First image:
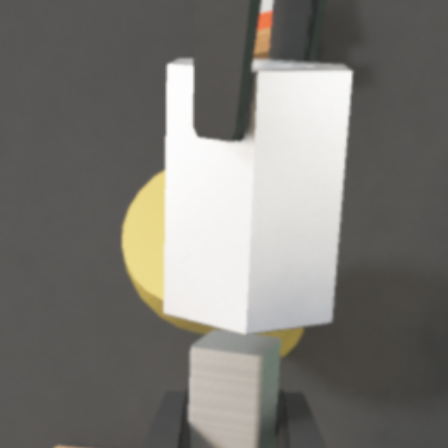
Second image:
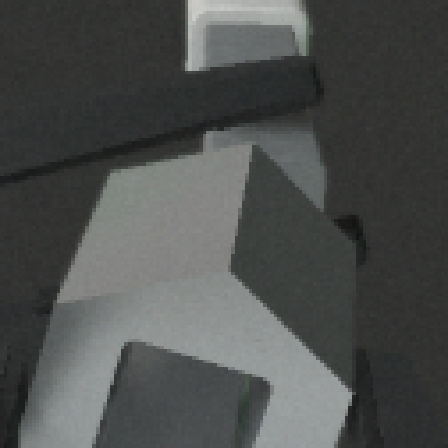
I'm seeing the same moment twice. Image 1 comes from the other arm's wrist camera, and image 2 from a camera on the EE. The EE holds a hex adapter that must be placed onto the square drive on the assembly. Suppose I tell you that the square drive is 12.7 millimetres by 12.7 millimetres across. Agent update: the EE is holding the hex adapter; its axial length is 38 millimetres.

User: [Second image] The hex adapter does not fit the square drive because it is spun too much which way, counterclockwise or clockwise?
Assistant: clockwise

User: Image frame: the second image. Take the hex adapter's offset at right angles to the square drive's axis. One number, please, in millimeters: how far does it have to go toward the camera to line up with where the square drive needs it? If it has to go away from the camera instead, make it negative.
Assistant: +2.9 mm

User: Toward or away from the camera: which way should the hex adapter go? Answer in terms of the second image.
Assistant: Toward the camera

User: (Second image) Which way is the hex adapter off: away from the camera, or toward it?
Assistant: away

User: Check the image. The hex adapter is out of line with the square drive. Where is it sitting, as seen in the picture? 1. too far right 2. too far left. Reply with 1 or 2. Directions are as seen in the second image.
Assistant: 2

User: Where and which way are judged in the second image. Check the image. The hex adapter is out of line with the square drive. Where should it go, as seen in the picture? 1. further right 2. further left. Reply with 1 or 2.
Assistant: 1

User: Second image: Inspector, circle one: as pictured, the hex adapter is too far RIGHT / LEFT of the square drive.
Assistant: Left

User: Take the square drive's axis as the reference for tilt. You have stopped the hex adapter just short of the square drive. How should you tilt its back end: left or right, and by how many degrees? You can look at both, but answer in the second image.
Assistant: Right, 4.7°

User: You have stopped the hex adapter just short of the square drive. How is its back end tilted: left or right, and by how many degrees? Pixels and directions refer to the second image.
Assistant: Left, 4.7°
